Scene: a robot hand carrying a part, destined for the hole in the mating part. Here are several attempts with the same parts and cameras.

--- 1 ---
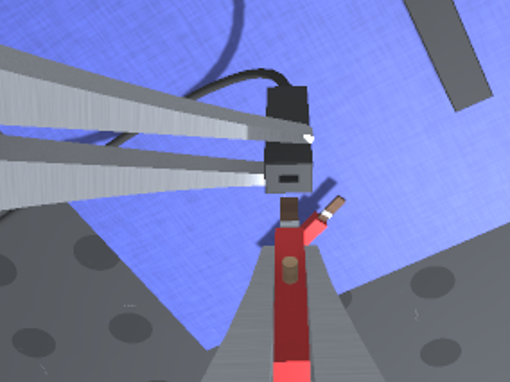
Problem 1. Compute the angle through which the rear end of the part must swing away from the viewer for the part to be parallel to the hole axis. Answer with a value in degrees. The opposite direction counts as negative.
0
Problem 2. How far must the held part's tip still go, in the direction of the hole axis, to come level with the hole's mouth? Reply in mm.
8 mm

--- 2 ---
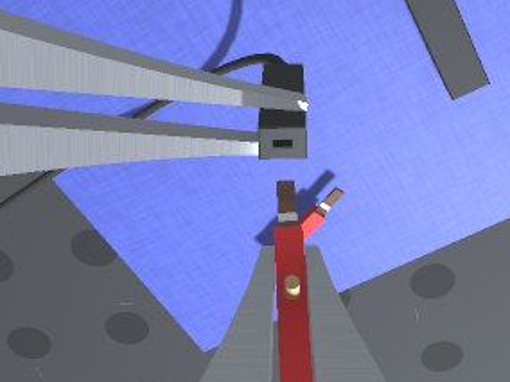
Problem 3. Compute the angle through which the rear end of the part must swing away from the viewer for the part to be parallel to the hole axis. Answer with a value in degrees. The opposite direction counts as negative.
-21
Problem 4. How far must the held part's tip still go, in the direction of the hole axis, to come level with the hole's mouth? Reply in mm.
14 mm

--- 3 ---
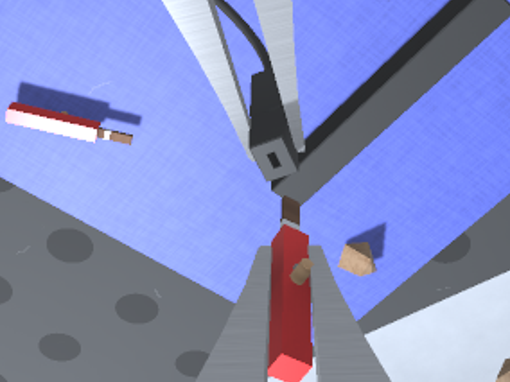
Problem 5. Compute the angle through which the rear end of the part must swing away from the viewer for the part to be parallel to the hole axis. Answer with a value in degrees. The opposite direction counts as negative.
2
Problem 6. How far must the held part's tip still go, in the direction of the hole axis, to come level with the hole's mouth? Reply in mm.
16 mm

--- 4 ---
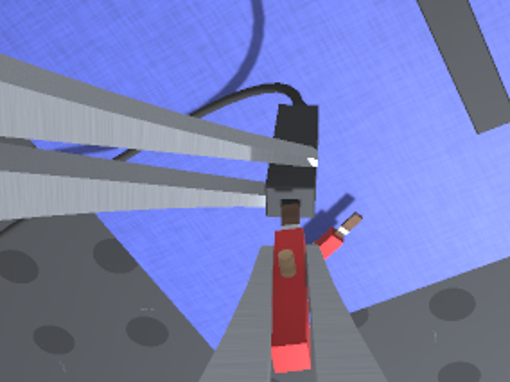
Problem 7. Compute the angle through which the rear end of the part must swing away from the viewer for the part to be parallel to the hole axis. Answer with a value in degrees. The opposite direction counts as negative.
7
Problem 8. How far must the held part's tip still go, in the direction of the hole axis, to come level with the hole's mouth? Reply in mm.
3 mm

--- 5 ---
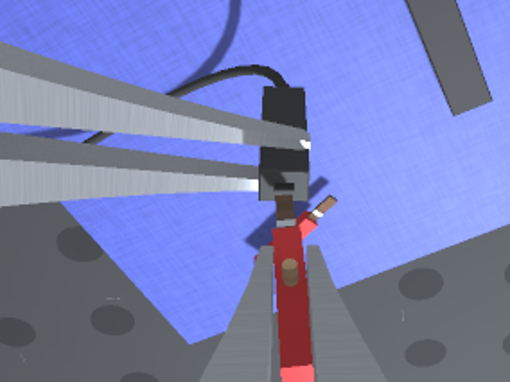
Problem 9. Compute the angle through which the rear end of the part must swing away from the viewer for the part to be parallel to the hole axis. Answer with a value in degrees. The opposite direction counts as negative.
-1
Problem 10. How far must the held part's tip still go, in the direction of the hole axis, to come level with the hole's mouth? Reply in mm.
3 mm

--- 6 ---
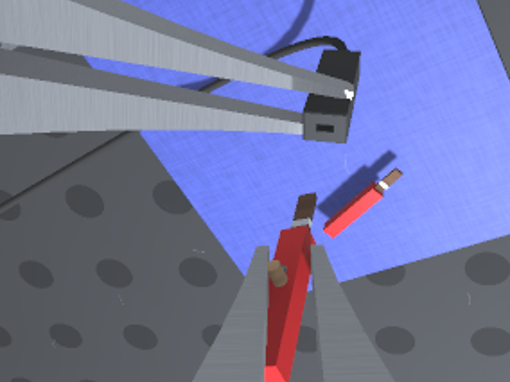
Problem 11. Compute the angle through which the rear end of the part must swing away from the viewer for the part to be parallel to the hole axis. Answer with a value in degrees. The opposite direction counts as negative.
-3
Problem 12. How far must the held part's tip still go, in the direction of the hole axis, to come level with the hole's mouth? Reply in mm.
27 mm

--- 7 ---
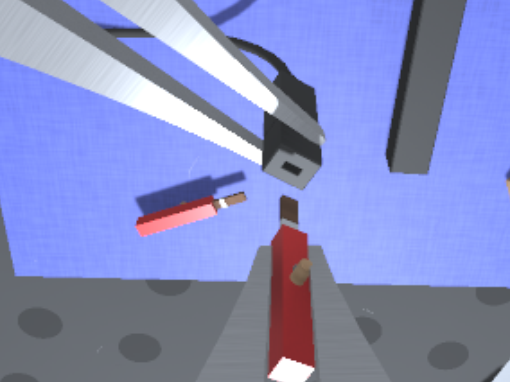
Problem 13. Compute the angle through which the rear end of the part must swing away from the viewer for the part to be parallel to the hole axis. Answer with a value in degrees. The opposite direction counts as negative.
0
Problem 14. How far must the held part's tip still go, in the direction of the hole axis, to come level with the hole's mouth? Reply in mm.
8 mm

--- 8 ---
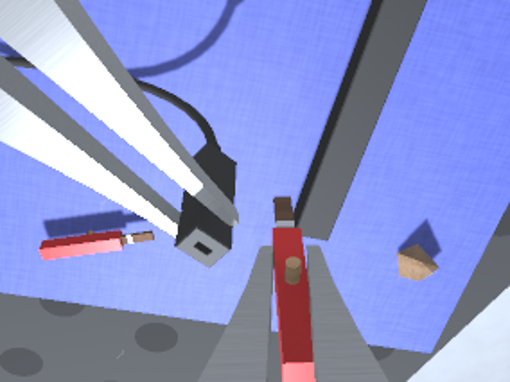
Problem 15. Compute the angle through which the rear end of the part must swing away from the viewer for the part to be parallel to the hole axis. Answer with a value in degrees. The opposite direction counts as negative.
0
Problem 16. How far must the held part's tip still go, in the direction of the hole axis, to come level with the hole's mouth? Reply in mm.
10 mm
